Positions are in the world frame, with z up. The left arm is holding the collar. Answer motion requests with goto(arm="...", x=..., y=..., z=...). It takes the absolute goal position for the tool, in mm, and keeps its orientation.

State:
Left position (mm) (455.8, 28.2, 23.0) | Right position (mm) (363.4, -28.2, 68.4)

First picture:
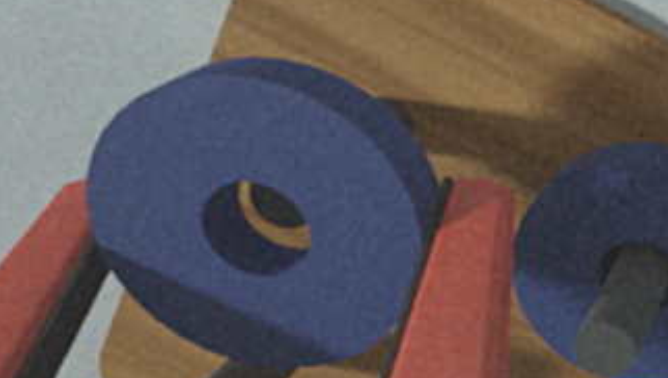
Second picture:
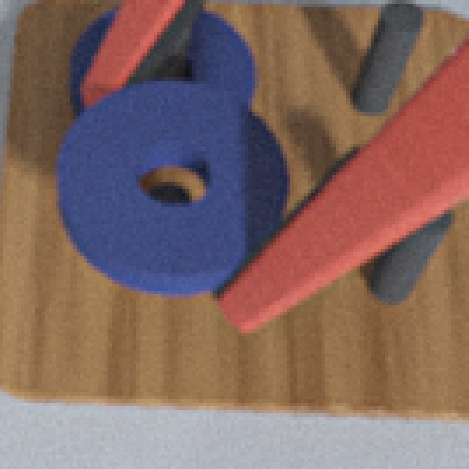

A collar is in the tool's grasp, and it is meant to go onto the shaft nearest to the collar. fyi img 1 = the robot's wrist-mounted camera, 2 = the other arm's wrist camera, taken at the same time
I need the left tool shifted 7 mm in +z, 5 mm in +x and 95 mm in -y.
goto(arm="left", x=460.8, y=-66.8, z=30.0)
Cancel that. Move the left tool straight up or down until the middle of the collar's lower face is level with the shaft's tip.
goto(arm="left", x=455.8, y=28.2, z=22.8)
